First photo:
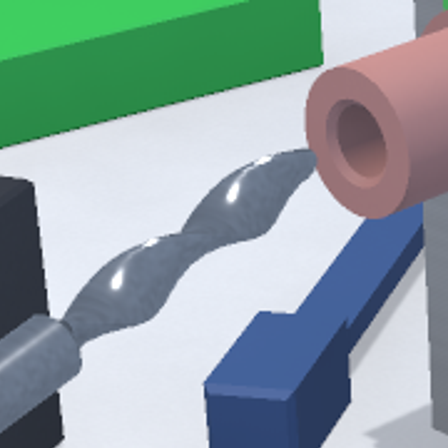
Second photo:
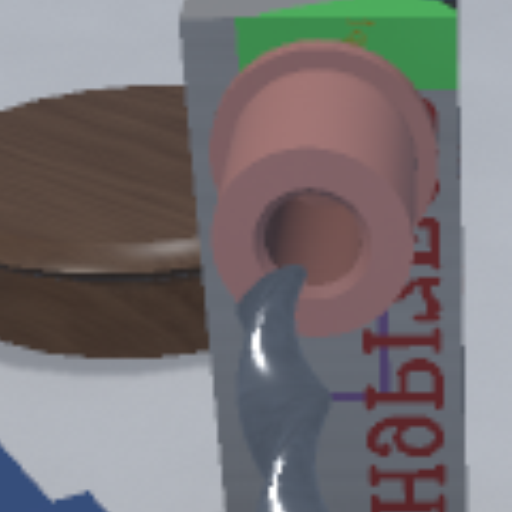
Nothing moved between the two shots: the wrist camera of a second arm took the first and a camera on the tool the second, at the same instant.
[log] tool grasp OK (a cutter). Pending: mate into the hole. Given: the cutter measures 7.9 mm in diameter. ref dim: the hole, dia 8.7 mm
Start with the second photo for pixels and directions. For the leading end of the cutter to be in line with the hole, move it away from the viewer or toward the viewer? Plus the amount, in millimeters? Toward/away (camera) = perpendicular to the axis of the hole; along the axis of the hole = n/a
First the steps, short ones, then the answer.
The second photo: leading end at (270, 293), hole at (312, 244)
The first photo: leading end at (298, 166), hole at (356, 143)
Let g be the gap along the axis, d the offset away from the second photo's camera, and s the offset to the right in the second photo
s ≈ -3.0 mm
In the second photo it looks 4.7 mm out along the axis: 0.41 g + 0.91 d + 0.02 s = 4.7
In the first photo it looks 7.2 mm out along the axis: 0.79 g + 0.38 d - 0.49 s = 7.2
Solving: g = 6.0 mm, d = 2.5 mm
Final answer: 2.5 mm toward
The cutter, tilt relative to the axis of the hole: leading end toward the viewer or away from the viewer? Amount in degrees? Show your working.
If it were straight, the cutter would be seen about 26° from end-on
It's seen about 35° from end-on
Its back end leans 35 - 26 = 9° away from the viewer, so its leading end points toward the viewer
Final answer: 9° toward
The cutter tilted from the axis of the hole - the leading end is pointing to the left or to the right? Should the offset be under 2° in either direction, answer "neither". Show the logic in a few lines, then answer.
Leading end at (270, 293)
20 mm back along its center line: (289, 435)
If it were straight, that would be at (253, 400)
The difference has a component of 41.2 px to the right
At about 12.52 px/mm, that's 41.2 / 12.52 = 3.3 mm
Its back end leans asin(3.3 / 20) = 9° that way, so its leading end points to the left
Final answer: left
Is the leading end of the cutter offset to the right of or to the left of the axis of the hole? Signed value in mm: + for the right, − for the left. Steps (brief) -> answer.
Leading end at (270, 293), hole at (312, 244)
Gap along the axis ≈ 6.0 mm
Pushed straight in, it lands at (275, 264)
Its miss has a component of 33.6 px to the left
Scale that way ≈ 11.28 px/mm
Offset = 33.6 / 11.28 = 3.0 mm
Final answer: -3.0
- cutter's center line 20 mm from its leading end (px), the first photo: (186, 249)
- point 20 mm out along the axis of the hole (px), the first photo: (224, 192)
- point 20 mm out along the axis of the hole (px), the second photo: (299, 345)
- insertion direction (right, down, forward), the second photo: [-0.03, -0.59, 0.80]
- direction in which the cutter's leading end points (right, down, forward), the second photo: [-0.16, -0.71, 0.68]
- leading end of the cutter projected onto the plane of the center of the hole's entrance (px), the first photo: (337, 151)
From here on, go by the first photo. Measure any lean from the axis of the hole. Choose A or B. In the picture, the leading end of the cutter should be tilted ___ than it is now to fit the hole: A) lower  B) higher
A
